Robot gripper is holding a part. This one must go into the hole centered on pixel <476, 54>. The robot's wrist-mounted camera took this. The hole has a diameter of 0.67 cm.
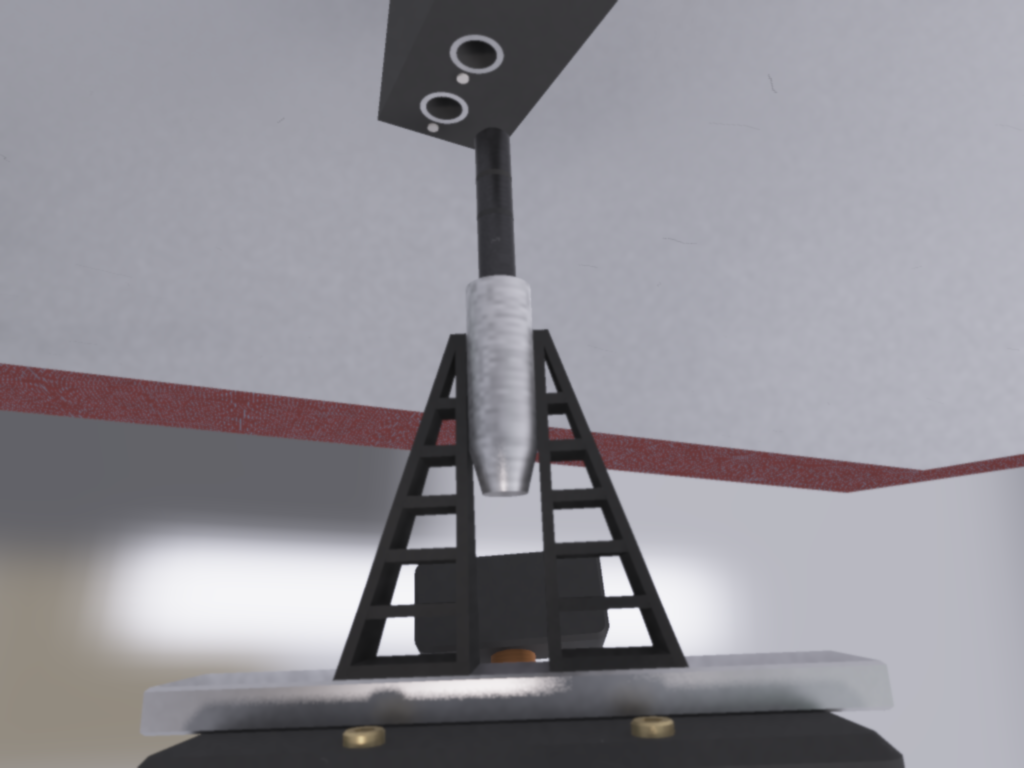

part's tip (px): (492,134)
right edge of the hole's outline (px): (497,56)
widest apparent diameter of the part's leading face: 25 px
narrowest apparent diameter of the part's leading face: 15 px
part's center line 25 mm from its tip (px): (496,262)
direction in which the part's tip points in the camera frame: [-0.04, -0.96, 0.29]
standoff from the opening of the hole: 6 mm
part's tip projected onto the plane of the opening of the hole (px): (493,107)
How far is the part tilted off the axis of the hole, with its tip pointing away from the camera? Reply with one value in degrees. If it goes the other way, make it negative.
0
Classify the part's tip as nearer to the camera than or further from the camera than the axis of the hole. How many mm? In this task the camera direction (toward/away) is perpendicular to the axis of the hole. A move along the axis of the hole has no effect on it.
13 mm further
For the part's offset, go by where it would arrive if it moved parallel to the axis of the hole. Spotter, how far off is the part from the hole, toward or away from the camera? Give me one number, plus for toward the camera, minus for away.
-13 mm
